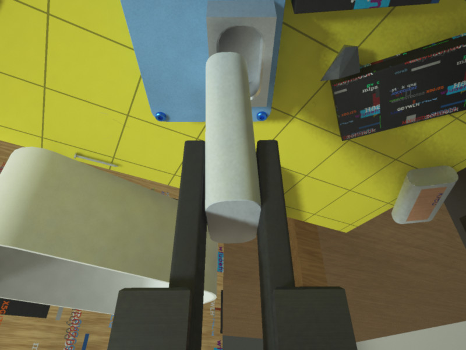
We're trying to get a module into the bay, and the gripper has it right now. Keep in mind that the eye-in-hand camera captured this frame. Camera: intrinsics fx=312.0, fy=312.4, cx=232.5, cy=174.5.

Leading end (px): [226, 86]
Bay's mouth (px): [240, 67]
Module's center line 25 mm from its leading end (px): [228, 128]
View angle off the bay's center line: 35°
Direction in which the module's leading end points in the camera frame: [-0.04, -0.85, 0.52]
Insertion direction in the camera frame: [-0.01, -0.81, 0.59]
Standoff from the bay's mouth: 14 mm
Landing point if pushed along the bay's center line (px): [227, 68]
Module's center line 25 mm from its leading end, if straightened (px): [226, 125]
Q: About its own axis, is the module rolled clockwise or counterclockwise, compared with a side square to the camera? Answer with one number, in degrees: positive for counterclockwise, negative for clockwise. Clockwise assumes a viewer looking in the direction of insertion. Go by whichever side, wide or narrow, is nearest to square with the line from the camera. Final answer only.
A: -1
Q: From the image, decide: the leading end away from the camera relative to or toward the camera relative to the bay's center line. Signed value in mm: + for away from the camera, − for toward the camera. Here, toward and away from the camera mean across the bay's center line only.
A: 0
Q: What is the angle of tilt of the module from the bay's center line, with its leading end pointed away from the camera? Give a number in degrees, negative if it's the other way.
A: -5
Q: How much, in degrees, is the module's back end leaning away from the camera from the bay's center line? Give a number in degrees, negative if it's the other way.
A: 5
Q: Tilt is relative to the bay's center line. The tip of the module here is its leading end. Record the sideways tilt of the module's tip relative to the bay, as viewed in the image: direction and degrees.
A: Left, 2°
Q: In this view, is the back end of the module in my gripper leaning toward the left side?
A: No
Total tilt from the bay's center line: 5°
